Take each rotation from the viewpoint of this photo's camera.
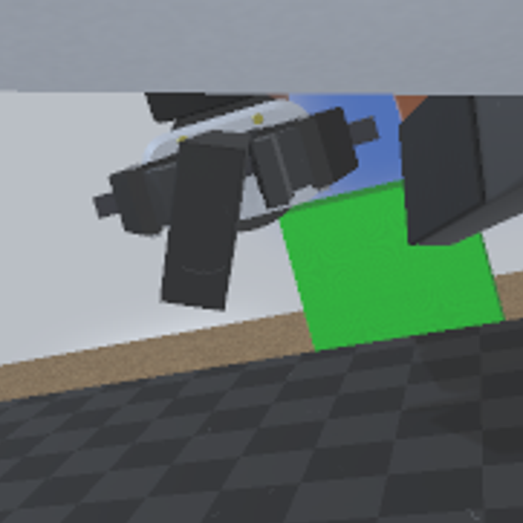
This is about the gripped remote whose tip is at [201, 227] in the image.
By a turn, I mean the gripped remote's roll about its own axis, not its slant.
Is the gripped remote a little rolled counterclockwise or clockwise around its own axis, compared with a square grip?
Clockwise
